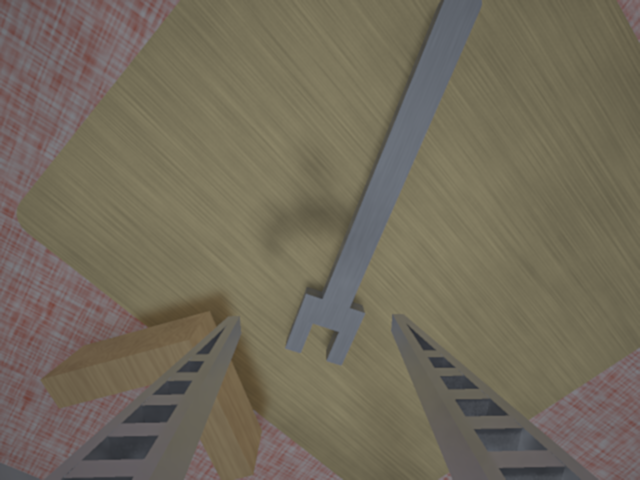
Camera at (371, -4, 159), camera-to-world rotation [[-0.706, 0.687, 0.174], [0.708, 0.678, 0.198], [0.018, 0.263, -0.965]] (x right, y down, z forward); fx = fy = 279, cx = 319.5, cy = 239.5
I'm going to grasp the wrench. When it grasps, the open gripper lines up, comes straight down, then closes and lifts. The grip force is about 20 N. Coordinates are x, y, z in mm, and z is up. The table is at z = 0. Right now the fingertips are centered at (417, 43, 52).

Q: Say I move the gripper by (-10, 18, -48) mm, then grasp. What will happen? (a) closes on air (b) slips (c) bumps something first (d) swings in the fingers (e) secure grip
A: d

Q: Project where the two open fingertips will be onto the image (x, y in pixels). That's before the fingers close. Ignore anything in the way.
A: (294, 288) and (402, 287)
